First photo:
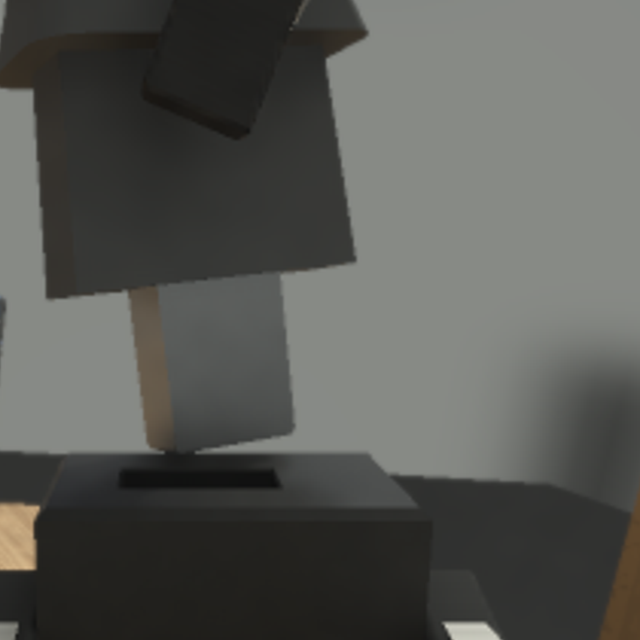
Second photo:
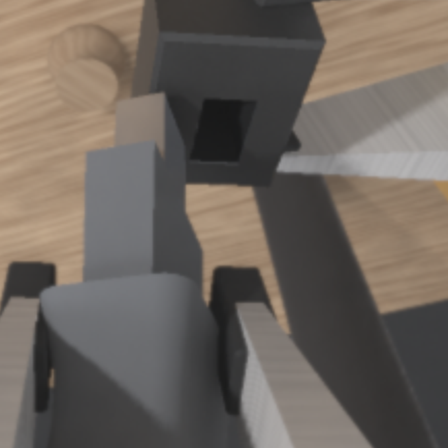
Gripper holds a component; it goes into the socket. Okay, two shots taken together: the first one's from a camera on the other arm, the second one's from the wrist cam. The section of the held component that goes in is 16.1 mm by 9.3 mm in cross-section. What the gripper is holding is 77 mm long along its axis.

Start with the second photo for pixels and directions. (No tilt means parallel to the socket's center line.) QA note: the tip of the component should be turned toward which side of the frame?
Left
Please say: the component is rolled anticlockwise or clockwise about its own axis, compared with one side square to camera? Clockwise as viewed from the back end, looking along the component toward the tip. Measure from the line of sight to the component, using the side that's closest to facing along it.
anticlockwise
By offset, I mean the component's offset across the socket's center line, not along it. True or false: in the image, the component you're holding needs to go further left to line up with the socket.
False
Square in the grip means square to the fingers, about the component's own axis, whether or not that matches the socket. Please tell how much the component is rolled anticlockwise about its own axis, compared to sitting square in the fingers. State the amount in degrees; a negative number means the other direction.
20
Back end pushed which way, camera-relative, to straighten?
Toward the camera.
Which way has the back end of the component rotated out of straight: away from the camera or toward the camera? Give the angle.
Away from the camera, 6°
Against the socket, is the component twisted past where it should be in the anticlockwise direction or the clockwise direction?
anticlockwise
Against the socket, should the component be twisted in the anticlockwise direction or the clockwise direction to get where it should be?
clockwise
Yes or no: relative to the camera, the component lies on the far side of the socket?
No
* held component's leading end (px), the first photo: (221, 441)
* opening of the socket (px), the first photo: (198, 477)
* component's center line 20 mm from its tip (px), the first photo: (202, 278)
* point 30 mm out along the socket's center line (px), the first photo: (201, 195)
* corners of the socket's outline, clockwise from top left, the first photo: (123, 468), (271, 468), (280, 488), (119, 488)
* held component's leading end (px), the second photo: (152, 122)
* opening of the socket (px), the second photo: (222, 133)
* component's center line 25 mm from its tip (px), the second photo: (150, 232)
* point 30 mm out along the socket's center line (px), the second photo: (244, 253)
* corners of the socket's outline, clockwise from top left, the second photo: (205, 99), (257, 102), (237, 163), (189, 161)
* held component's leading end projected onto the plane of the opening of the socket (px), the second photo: (151, 117)
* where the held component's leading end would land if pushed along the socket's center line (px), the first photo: (220, 451)
